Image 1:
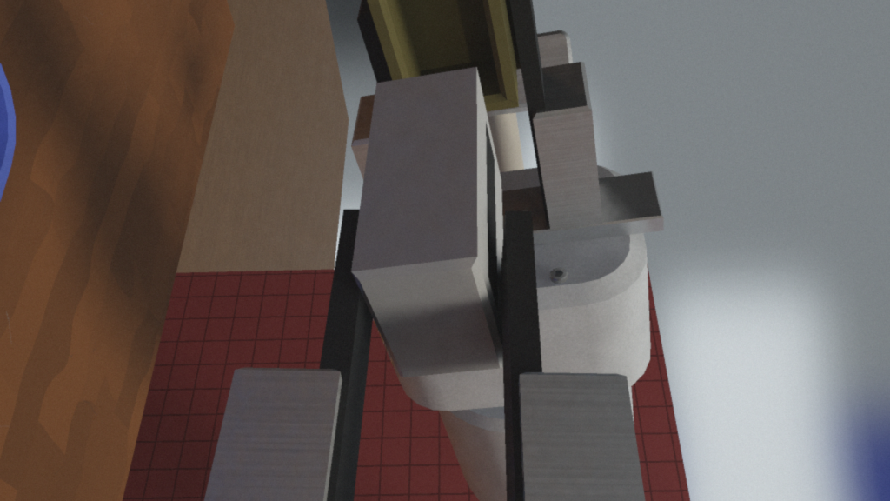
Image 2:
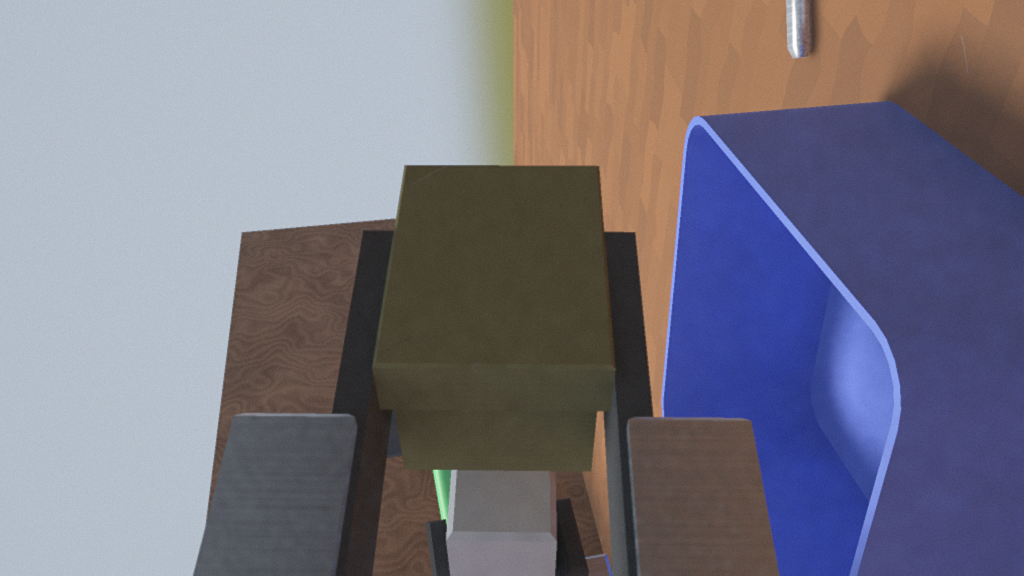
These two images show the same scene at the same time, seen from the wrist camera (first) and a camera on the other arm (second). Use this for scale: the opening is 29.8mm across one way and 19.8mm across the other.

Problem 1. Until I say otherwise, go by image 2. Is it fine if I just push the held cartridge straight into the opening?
Yes. It's lined up and straight, so guide it straight in.
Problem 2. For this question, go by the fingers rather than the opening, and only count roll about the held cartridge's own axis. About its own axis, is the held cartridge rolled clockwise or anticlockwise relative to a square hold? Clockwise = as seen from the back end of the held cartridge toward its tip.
anticlockwise
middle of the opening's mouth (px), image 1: x=445, y=50
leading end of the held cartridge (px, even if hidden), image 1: x=442, y=131
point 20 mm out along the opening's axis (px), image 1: x=443, y=107
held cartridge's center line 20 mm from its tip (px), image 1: x=439, y=202
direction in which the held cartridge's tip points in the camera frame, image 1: [0.02, -0.75, 0.66]
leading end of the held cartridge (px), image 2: x=503, y=465
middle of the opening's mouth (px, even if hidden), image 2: x=501, y=370
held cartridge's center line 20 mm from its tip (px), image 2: x=504, y=521
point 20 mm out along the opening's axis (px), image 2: x=502, y=442
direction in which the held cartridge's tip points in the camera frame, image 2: [-0.01, -0.69, -0.72]
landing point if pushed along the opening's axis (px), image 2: x=500, y=371
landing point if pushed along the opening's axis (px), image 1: x=445, y=51
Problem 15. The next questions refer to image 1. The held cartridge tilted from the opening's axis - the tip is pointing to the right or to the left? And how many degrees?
0 degrees
